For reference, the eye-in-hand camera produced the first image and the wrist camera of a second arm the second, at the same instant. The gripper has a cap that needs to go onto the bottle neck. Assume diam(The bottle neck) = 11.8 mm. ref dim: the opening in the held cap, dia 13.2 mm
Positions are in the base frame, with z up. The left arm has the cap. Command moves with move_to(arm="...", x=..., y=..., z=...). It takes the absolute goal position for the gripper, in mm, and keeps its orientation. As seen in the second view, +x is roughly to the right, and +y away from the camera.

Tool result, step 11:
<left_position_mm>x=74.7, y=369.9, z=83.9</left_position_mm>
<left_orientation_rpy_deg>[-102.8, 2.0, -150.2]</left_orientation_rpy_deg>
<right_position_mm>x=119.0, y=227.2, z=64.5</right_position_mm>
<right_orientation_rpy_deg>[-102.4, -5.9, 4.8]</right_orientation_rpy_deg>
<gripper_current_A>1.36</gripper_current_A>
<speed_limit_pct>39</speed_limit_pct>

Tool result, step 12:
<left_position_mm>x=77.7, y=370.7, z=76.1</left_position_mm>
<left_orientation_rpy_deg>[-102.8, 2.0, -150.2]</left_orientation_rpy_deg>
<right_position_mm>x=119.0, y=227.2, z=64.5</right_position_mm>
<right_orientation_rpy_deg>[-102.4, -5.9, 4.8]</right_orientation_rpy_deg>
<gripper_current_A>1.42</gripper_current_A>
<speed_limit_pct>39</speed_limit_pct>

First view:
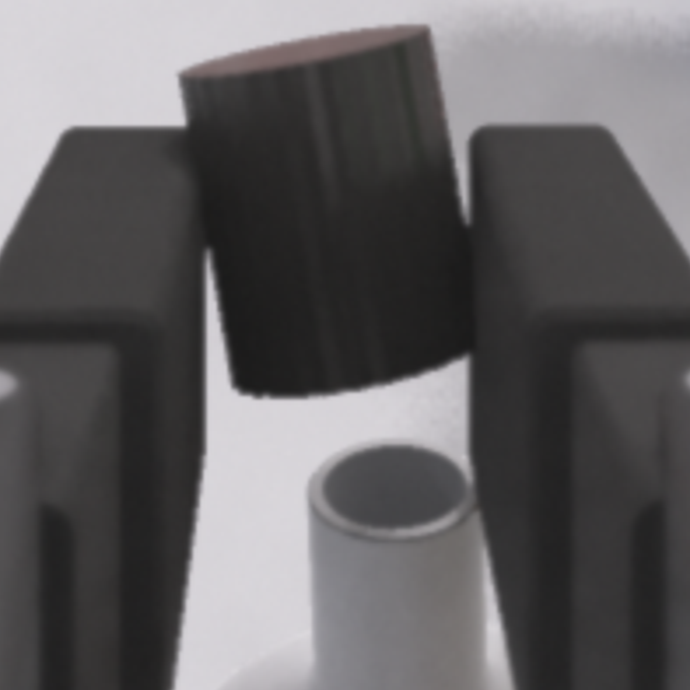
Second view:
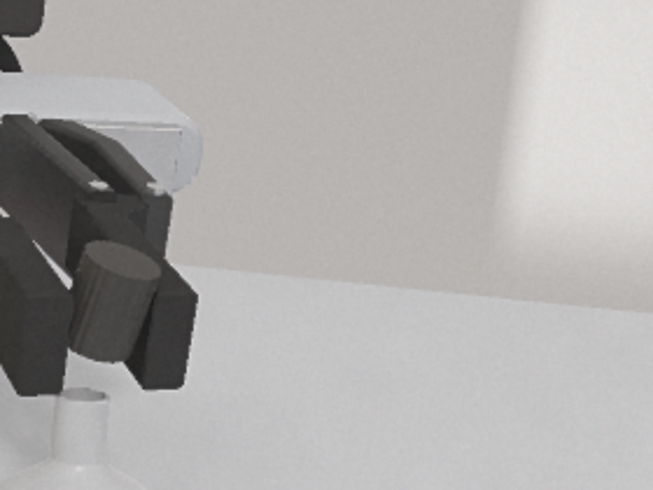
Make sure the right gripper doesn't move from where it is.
move_to(arm="right", x=119.0, y=227.2, z=64.5)
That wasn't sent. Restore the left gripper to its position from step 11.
move_to(arm="left", x=74.7, y=369.9, z=83.9)
